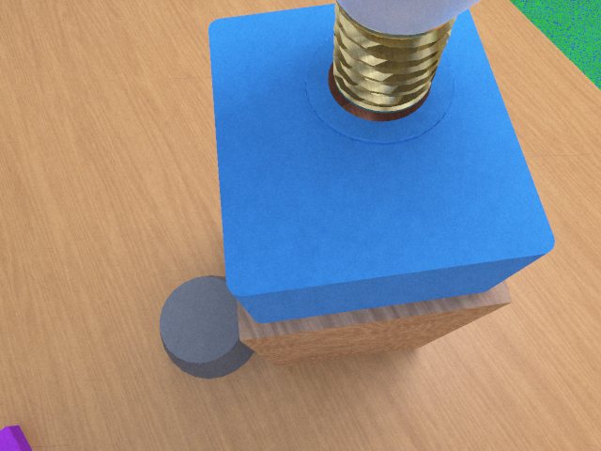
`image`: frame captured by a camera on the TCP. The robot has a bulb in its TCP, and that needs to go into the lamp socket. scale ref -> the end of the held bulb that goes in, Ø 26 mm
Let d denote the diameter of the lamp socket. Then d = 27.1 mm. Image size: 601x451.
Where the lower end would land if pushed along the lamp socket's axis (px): (380, 81)
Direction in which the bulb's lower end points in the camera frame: [0.04, 0.37, 0.93]
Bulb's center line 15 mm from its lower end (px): (391, 28)

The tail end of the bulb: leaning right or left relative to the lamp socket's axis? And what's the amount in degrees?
0 degrees

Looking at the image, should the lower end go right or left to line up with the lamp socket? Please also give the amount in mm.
0.5 mm left

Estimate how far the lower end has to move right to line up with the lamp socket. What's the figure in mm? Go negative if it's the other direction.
-0.5
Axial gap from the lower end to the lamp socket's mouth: 2.7 mm
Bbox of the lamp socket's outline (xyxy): [328, 38, 431, 121]
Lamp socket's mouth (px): (379, 78)
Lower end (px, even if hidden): (382, 74)
